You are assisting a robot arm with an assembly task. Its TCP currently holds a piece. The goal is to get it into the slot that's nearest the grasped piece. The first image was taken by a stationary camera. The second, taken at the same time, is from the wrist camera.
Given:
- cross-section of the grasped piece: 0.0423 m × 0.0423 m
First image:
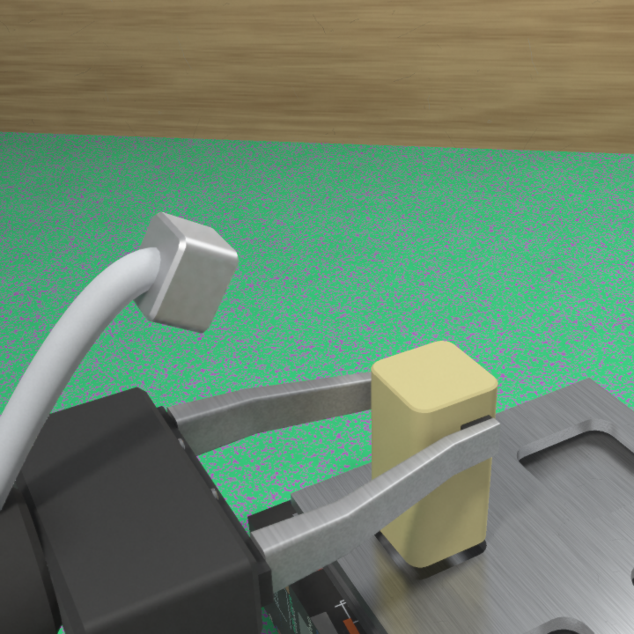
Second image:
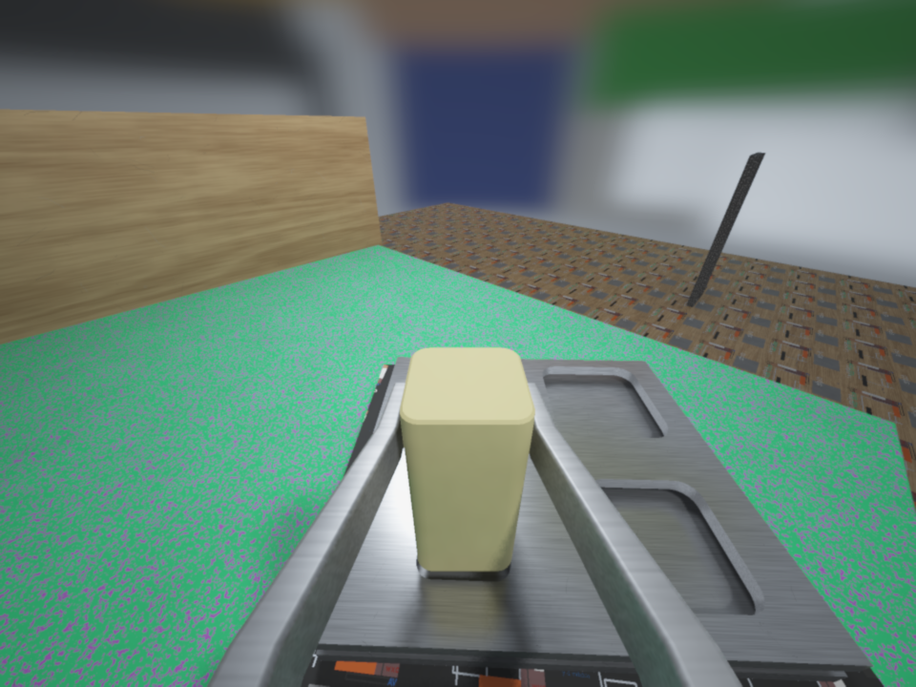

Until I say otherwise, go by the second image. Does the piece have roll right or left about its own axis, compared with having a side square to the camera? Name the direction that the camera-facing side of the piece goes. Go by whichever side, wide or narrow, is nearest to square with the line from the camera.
Right
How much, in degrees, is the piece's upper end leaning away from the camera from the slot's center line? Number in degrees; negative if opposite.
2
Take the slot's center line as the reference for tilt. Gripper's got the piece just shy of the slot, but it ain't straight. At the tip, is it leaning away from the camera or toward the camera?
Toward
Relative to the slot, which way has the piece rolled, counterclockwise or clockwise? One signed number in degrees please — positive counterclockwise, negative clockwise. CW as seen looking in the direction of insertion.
2
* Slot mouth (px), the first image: (428, 536)
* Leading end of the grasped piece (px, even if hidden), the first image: (428, 527)
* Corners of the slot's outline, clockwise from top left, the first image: (365, 524), (442, 492), (493, 548), (412, 584)
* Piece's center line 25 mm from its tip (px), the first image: (429, 487)
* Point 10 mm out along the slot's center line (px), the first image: (427, 520)
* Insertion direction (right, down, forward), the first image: [0.07, 0.84, 0.54]
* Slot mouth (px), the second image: (463, 529)
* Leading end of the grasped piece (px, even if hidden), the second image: (463, 523)
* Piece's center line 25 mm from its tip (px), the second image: (464, 491)
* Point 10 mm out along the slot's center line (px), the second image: (464, 519)
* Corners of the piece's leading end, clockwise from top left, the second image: (425, 486), (500, 486), (511, 569), (418, 569)
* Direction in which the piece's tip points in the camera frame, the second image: [0.00, 0.86, 0.51]
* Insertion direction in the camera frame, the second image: [0.00, 0.83, 0.55]
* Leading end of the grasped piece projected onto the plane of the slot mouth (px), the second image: (463, 529)
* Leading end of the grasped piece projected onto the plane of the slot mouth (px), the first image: (428, 536)
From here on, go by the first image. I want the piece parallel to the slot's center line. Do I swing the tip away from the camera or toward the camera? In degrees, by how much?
1 degree away
